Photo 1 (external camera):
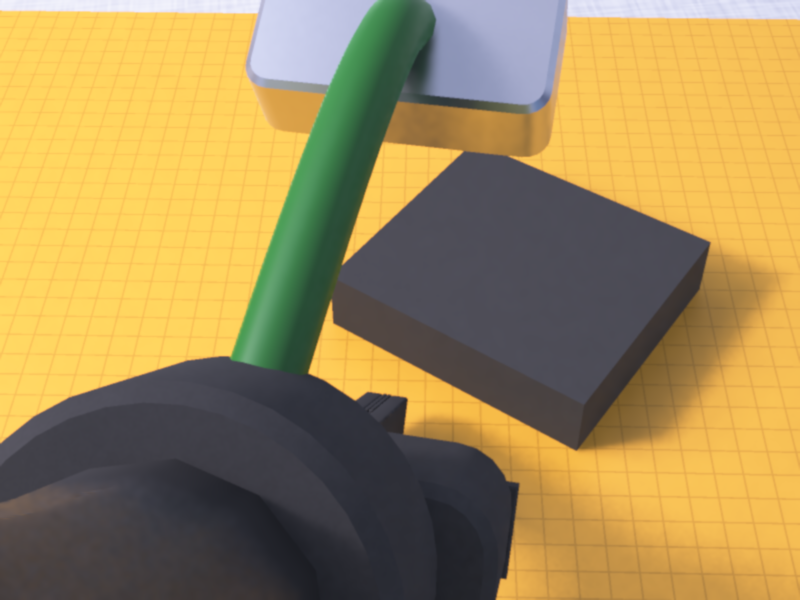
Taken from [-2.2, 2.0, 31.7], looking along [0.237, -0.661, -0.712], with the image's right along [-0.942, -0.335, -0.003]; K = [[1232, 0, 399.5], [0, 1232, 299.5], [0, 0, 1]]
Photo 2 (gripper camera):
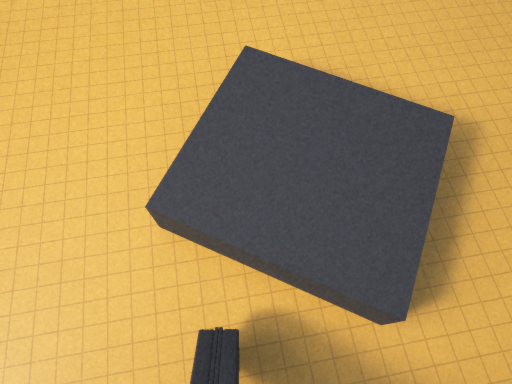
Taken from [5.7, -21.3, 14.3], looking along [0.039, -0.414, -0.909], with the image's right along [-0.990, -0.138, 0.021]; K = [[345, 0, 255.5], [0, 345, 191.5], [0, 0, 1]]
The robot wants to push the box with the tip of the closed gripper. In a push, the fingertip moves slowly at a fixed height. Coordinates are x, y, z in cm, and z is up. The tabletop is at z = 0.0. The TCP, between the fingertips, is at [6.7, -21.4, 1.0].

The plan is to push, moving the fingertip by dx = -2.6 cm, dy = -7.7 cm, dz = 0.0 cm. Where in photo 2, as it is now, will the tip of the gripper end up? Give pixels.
[308, 165]

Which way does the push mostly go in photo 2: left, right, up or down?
up

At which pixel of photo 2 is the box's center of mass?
[306, 171]

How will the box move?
It slides along with almost no turn.
